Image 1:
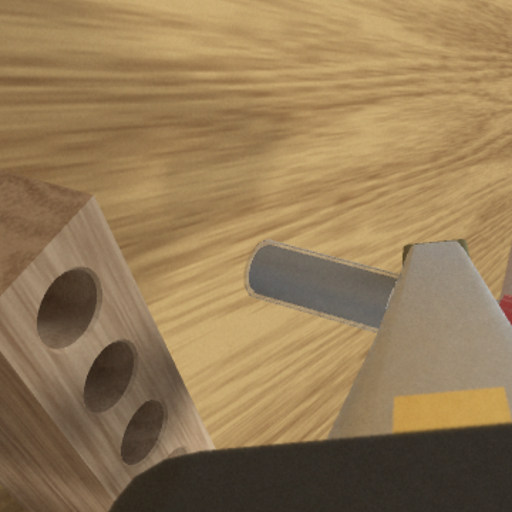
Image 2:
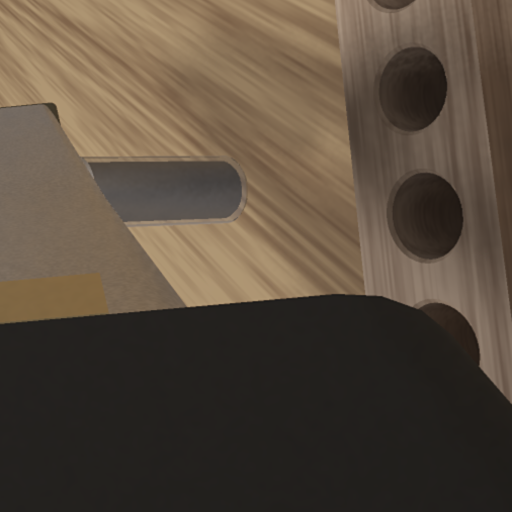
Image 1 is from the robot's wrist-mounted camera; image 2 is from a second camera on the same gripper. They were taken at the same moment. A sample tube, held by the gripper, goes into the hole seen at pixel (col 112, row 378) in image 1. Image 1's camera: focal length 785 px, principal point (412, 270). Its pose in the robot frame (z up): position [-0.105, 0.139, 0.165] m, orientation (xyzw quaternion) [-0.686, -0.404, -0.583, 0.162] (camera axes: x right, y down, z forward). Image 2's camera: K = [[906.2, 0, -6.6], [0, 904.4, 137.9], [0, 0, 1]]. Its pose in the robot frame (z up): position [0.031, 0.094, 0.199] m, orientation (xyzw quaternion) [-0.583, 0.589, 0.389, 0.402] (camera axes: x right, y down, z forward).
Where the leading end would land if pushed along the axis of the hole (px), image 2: (260, 188)
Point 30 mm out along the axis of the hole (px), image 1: (238, 421)

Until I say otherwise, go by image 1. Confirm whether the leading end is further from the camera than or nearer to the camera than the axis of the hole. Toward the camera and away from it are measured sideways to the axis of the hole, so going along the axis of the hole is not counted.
Further
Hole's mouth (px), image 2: (423, 215)

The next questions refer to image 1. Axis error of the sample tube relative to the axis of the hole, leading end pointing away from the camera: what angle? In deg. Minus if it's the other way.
0

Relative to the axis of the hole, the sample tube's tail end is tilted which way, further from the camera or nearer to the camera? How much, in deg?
0°
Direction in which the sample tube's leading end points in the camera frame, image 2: [0.93, 0.00, 0.37]
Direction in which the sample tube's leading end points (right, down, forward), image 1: [-0.93, -0.24, 0.28]

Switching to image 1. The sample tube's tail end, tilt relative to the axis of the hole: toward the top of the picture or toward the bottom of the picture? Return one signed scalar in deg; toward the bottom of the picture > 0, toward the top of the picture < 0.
0
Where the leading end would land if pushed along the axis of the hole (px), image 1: (227, 259)
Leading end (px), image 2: (228, 189)
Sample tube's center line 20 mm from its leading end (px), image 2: (149, 191)
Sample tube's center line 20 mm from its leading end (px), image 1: (331, 287)
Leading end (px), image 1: (258, 267)
